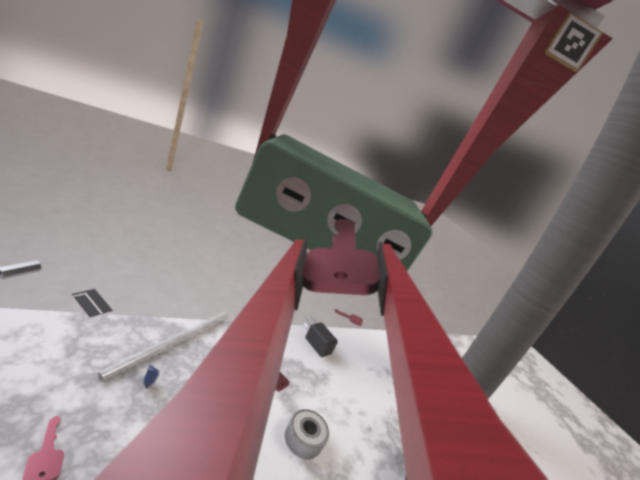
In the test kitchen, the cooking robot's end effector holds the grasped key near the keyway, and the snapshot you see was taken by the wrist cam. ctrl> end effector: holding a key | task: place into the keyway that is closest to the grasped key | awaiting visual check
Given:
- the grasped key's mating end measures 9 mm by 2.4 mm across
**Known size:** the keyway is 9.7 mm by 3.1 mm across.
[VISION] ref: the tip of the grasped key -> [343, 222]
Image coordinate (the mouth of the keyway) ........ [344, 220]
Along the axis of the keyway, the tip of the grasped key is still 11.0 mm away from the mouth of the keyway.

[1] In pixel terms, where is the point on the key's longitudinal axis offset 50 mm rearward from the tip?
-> [340, 286]
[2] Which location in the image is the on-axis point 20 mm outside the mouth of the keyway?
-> [343, 237]
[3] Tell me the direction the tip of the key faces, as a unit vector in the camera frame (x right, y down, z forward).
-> [0.09, -0.41, 0.91]
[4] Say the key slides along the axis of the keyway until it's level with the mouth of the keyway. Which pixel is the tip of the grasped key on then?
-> [343, 214]
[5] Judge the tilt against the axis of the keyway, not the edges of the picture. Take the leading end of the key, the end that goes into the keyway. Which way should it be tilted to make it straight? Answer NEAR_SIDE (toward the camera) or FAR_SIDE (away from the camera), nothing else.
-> FAR_SIDE
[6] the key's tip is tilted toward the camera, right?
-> yes
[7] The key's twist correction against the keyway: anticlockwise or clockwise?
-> The twist correction is clockwise.
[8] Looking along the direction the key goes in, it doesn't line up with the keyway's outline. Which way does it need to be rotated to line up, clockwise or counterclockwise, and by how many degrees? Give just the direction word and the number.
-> clockwise 25
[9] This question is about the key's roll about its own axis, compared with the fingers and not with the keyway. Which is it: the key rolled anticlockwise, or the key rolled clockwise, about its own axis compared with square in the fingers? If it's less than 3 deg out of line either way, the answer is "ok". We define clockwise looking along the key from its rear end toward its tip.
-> ok
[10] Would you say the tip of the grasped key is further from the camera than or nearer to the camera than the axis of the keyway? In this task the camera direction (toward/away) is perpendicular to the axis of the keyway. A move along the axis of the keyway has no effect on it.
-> nearer
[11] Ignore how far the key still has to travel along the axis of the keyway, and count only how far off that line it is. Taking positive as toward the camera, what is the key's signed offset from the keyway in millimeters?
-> +3.0 mm
